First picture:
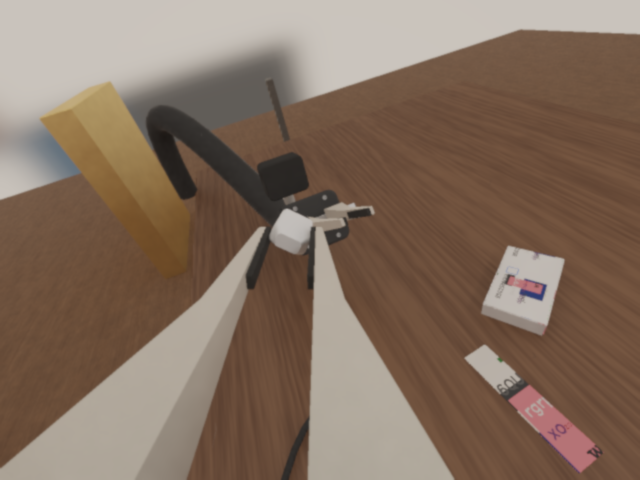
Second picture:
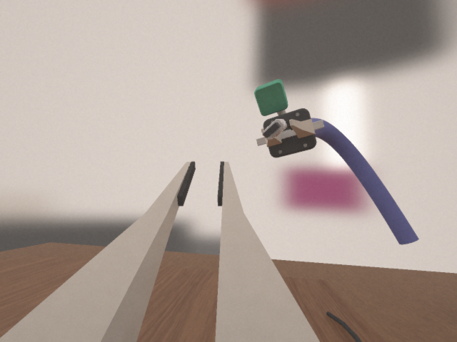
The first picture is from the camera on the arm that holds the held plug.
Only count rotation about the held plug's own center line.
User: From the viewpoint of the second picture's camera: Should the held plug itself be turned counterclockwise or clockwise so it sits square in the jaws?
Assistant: Clockwise
